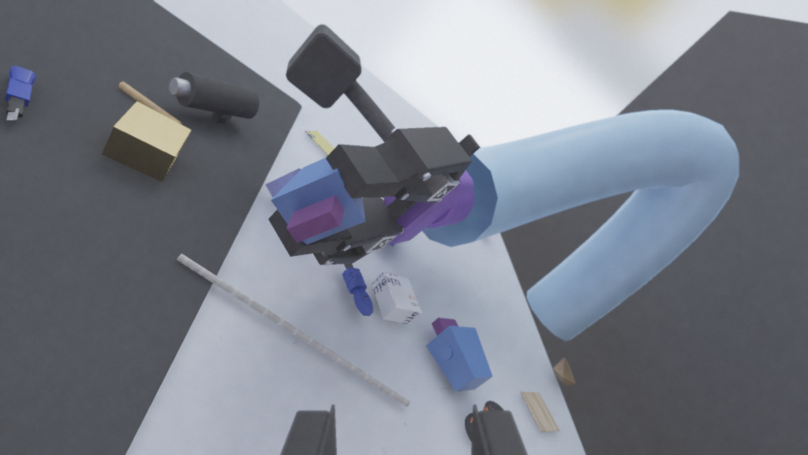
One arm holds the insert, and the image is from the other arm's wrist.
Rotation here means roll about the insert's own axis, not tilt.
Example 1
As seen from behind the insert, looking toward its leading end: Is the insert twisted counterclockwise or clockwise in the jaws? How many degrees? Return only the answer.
Counterclockwise, 22 degrees
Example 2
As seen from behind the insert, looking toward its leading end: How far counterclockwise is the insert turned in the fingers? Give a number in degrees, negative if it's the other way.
22
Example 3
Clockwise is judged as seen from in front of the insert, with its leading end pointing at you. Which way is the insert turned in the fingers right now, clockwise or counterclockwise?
Clockwise
